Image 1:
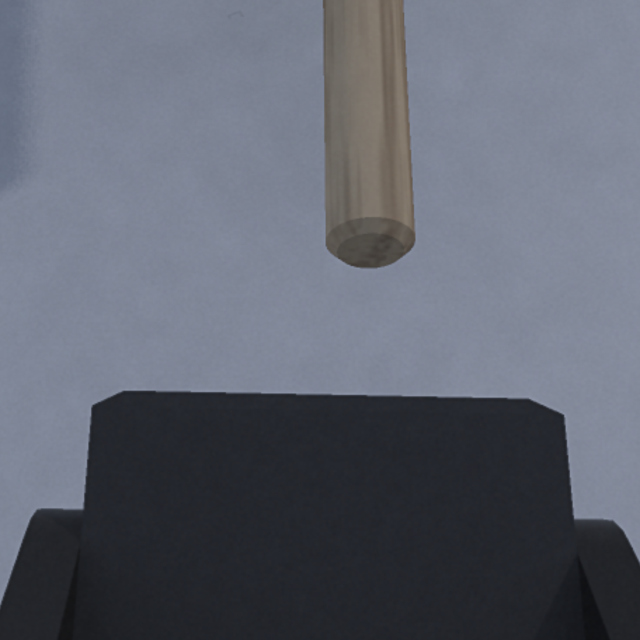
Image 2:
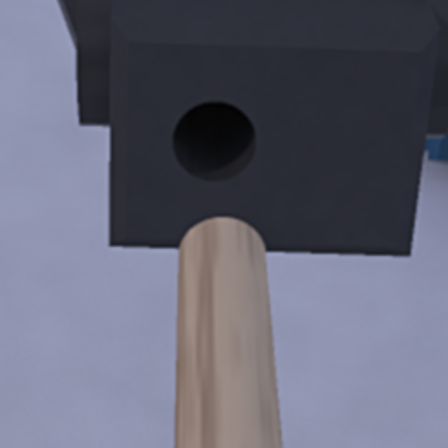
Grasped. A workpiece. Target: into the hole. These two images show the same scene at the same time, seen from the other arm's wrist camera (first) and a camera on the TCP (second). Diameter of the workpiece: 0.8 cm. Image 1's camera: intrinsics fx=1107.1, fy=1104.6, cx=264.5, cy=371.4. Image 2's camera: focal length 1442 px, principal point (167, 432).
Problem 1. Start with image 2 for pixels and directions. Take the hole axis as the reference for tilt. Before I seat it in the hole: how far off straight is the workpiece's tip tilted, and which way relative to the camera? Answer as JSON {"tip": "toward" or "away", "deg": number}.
{"tip": "toward", "deg": 3}
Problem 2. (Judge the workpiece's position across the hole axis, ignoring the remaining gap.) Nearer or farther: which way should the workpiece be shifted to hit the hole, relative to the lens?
Nearer
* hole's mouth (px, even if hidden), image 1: (387, 441)
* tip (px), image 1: (370, 251)
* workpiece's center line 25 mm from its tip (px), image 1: (363, 34)
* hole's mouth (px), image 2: (214, 141)
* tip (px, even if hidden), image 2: (221, 252)
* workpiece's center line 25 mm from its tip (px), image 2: (226, 401)
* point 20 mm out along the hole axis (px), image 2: (216, 220)
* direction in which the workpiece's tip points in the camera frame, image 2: [0.02, -0.57, 0.82]
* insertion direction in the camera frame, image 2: [0.02, -0.53, 0.85]
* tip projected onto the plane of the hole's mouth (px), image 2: (218, 174)
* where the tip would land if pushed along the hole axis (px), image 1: (375, 455)
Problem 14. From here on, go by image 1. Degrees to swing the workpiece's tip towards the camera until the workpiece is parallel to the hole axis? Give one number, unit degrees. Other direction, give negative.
-3
